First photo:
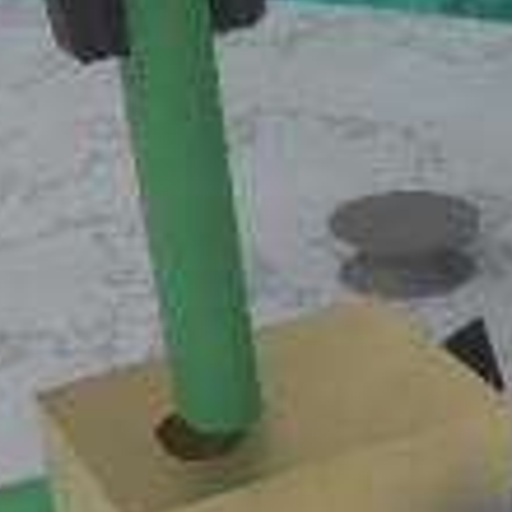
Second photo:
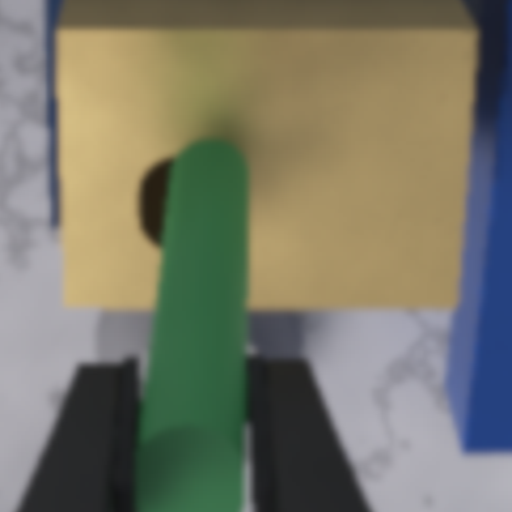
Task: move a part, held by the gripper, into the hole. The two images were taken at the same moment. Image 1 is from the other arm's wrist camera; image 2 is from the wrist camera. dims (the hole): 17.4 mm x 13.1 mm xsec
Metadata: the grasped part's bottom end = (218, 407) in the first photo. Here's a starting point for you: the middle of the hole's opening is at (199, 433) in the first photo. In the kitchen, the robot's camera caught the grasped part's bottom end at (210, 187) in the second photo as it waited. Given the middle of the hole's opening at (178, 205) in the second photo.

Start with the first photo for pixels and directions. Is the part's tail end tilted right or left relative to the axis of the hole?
left

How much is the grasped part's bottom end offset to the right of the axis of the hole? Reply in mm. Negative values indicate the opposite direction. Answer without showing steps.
3.6

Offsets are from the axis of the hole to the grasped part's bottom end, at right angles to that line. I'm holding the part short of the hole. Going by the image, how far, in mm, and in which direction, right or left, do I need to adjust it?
3.6 mm, left

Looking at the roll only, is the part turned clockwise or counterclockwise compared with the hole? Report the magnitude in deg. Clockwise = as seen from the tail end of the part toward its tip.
counterclockwise, 1°

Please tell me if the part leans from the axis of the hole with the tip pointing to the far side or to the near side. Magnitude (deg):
far side, 1°

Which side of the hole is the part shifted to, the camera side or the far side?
The far side, 5.3 mm.

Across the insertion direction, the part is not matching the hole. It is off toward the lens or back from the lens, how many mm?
Back from the lens, 5.3 mm.
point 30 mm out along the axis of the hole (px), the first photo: (178, 263)
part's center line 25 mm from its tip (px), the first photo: (197, 269)
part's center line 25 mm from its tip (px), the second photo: (206, 255)
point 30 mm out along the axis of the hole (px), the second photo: (177, 290)
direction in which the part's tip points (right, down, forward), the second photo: [0.06, -0.35, 0.93]
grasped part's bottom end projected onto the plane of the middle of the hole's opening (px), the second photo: (210, 183)
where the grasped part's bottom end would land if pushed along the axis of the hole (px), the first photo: (219, 415)
